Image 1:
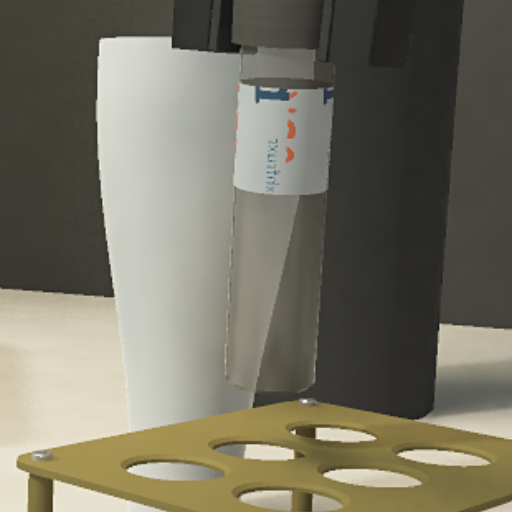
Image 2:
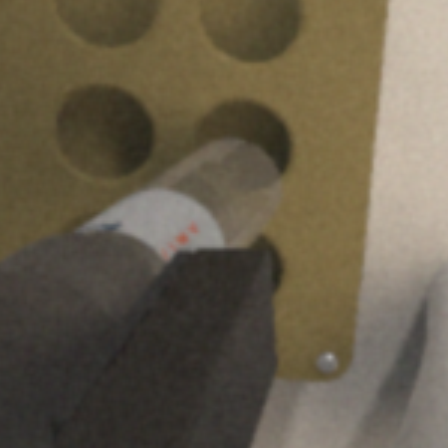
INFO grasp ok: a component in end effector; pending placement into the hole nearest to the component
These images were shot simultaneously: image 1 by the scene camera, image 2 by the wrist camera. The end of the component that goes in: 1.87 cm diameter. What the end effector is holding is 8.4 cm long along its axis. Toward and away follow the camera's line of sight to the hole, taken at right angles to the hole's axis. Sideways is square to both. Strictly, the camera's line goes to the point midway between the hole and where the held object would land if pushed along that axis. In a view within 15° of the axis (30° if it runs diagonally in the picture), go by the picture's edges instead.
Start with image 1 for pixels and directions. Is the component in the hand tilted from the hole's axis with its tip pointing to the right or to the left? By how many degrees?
0°
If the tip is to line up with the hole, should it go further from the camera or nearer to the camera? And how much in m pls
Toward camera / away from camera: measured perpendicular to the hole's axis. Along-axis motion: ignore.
nearer, 0.003 m
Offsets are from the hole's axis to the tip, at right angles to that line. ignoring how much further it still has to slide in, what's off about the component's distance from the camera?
it's too far
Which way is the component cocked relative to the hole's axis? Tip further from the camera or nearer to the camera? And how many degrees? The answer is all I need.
further, 8°
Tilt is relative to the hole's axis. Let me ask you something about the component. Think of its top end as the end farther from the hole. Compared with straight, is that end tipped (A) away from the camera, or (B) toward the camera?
B
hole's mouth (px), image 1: (259, 447)
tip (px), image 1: (268, 381)
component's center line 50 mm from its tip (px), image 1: (282, 144)
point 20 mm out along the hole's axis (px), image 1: (264, 352)
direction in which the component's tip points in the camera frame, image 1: [-0.02, 0.97, 0.25]
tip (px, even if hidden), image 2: (234, 186)
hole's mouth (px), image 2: (242, 148)
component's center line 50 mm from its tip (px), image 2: (141, 270)
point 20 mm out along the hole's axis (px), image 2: (224, 182)
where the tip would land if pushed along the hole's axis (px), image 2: (245, 163)
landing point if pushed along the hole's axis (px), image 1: (265, 444)
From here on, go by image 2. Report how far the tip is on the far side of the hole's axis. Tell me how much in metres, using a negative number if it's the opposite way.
0.003
